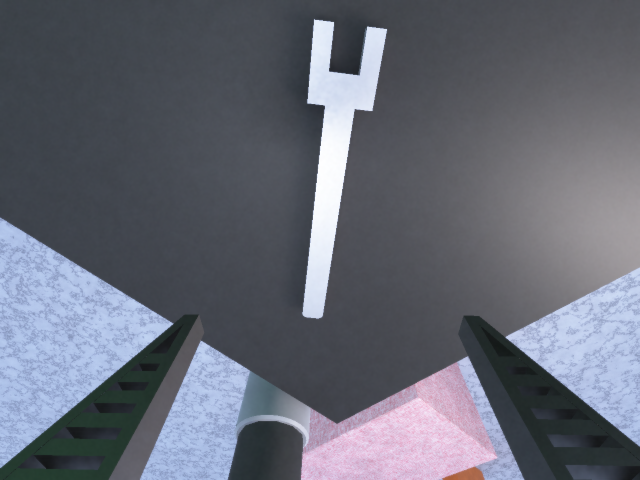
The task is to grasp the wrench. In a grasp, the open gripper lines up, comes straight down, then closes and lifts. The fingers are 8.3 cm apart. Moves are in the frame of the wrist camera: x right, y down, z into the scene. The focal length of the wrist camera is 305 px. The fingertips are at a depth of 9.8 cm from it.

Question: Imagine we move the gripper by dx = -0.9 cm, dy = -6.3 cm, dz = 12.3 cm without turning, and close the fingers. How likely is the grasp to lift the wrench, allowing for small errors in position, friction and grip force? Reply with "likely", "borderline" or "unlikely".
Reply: likely

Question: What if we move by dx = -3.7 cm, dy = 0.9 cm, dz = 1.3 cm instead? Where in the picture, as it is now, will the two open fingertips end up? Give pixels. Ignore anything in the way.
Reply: (116, 339) and (342, 340)

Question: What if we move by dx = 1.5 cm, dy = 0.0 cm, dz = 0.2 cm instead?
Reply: (248, 322) and (503, 323)

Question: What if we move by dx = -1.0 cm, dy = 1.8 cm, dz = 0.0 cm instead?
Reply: (171, 378) and (429, 381)

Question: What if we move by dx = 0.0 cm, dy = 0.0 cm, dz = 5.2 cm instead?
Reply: (242, 294) and (411, 295)

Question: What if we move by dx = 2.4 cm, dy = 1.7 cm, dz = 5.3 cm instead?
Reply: (292, 328) and (460, 329)

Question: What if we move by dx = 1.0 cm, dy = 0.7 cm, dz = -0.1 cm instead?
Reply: (230, 344) and (493, 346)
